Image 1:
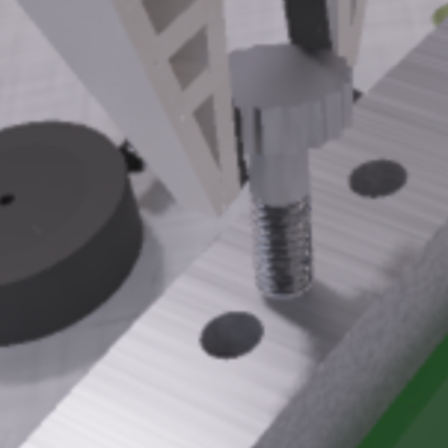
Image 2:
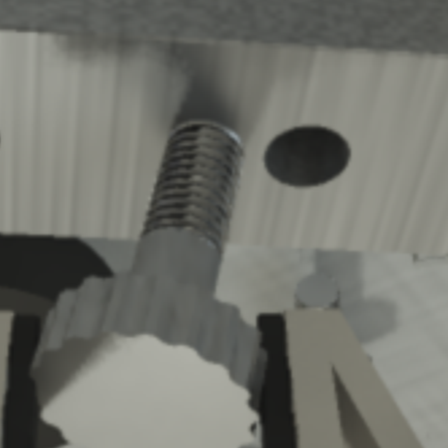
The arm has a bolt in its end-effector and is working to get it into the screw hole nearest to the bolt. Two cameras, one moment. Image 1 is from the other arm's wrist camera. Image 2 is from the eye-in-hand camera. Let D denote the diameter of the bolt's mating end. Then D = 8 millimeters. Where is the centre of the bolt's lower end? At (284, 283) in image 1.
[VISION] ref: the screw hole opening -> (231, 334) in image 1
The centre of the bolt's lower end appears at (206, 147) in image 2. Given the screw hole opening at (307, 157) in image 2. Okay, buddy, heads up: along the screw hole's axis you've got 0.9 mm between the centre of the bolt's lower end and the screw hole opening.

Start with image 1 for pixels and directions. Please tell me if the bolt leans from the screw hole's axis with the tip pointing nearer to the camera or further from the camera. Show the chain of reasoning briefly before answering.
If it were straight, the bolt would be seen about 46° from end-on
It's seen about 56° from end-on
Its rear end leans 56 - 46 = 10° further from the camera, so its tip points nearer to the camera
Final answer: nearer
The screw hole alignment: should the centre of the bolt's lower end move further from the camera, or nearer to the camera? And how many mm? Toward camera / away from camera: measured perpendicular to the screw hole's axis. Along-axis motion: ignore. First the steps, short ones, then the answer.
Image 1: tip at (284, 283), screw hole at (231, 334)
Image 2: tip at (206, 147), screw hole at (307, 157)
Let g be the gap along the axis, d the offset away from image 1's camera, and s the offset to the right in image 1
s ≈ 8.5 mm
In image 1 it looks 4.7 mm out along the axis: 0.71 g + 0.71 d - 0.02 s = 4.7
In image 2 it looks -9.6 mm across the axis (right is positive): -0.85 d - 0.53 s = -9.6
Solving: g = 0.9 mm, d = 6.0 mm
Final answer: 6.0 mm nearer
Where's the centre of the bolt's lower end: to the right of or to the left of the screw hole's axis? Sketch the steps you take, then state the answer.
Tip at (284, 283), screw hole at (231, 334)
Gap along the axis ≈ 0.9 mm
Pushed straight in, it lands at (285, 288)
Its miss has a component of 63.7 px to the right
Scale that way ≈ 7.5 px/mm
Offset = 63.7 / 7.5 = 8.5 mm
Final answer: right
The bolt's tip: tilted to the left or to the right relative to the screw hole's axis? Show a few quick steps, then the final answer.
Tip at (284, 283)
30 mm back along its center line: (275, 81)
If it were straight, that would be at (247, 106)
The difference has a component of 33.2 px to the right
At about 8.32 px/mm, that's 33.2 / 8.32 = 4.0 mm
Its rear end leans asin(4.0 / 30) = 8° that way, so its tip points to the left
Final answer: left
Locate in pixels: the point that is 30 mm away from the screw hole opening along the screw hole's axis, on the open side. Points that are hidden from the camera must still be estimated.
(185, 159)
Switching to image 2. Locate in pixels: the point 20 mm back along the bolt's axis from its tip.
(167, 303)
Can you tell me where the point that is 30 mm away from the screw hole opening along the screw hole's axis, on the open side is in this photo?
(337, 406)
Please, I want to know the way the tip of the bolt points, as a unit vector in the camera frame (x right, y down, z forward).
[0.18, -0.70, 0.69]
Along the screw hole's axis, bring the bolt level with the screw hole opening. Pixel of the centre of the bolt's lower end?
(206, 140)
